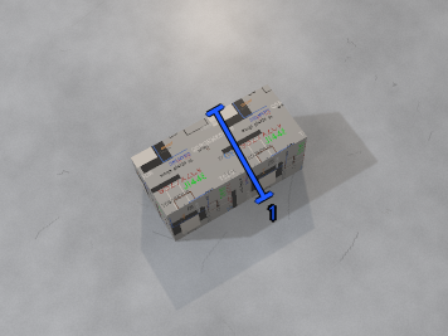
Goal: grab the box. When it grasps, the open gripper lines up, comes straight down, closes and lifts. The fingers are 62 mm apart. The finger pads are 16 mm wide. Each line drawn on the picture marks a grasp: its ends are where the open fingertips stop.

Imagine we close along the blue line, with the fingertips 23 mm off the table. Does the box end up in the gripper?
Yes.
